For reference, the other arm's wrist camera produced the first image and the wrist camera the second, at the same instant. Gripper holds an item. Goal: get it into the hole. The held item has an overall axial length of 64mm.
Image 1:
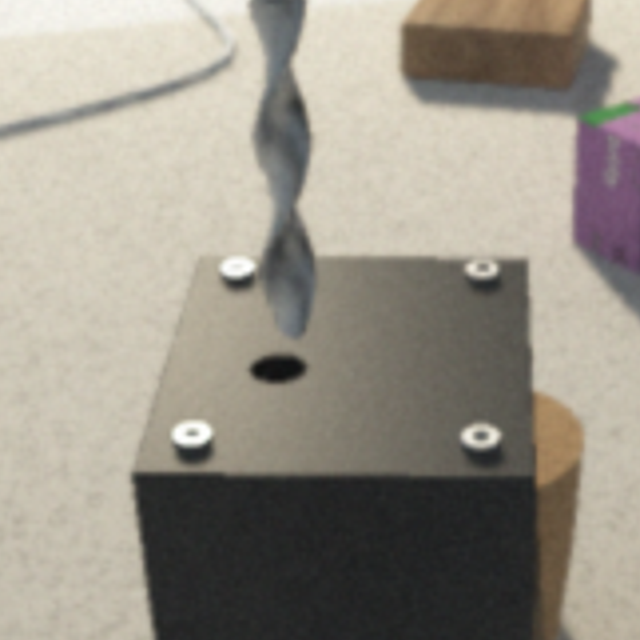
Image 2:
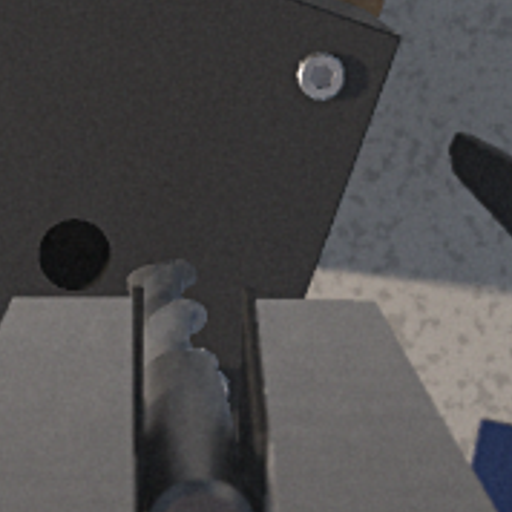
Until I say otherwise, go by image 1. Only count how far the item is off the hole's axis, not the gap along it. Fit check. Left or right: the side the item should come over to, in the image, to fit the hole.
Left

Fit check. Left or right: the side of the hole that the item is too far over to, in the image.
Right

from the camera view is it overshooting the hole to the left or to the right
to the right

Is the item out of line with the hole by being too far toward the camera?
Yes

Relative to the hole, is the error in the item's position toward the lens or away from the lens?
Toward the lens

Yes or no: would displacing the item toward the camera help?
No
